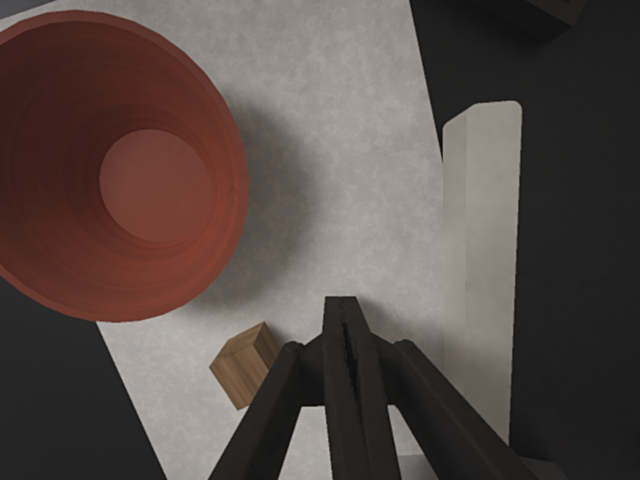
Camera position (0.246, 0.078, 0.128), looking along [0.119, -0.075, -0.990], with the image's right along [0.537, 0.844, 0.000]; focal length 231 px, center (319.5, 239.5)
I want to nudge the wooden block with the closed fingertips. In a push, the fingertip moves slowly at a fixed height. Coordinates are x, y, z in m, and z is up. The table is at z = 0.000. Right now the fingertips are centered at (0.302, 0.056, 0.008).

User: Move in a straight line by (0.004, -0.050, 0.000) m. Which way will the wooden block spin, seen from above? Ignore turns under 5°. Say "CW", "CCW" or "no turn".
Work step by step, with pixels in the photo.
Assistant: The push goes from (340, 314) to (269, 365).
In the photo, it goes mostly left.
The center of mass is at (252, 362). Projected to the push's height, it's at (254, 357).
The push's line passes below the center of mass.
Pushing left, below the center of mass, turns it clockwise.
Answer: CW

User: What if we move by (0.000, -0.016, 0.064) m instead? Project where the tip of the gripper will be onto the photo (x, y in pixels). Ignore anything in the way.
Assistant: (311, 449)

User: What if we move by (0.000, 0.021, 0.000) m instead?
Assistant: (373, 295)

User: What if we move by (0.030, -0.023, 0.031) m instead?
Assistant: (338, 427)
